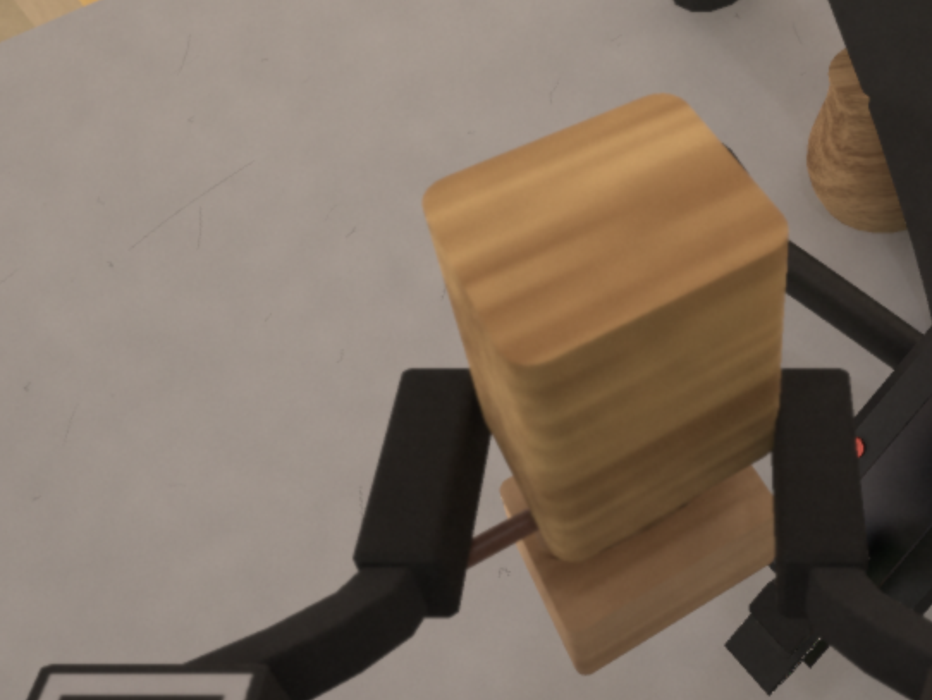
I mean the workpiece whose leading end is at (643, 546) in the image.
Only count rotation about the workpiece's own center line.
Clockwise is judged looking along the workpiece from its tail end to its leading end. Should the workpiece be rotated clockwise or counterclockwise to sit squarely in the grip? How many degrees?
31 degrees clockwise
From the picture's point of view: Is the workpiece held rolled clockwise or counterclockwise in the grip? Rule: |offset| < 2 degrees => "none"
Counterclockwise
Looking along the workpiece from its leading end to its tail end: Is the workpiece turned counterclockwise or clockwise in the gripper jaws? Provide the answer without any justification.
Clockwise
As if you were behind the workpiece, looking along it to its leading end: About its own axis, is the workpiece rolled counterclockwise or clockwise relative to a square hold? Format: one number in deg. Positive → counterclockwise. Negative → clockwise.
31
